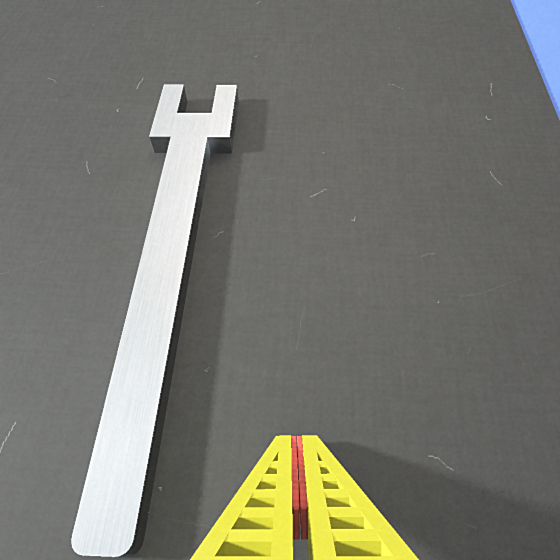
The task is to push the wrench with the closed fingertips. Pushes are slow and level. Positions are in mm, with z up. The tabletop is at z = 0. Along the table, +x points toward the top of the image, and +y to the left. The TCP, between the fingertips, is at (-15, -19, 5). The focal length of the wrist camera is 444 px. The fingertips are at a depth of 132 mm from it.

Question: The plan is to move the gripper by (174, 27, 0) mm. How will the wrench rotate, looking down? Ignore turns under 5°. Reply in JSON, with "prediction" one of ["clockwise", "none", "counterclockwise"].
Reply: {"prediction": "none"}
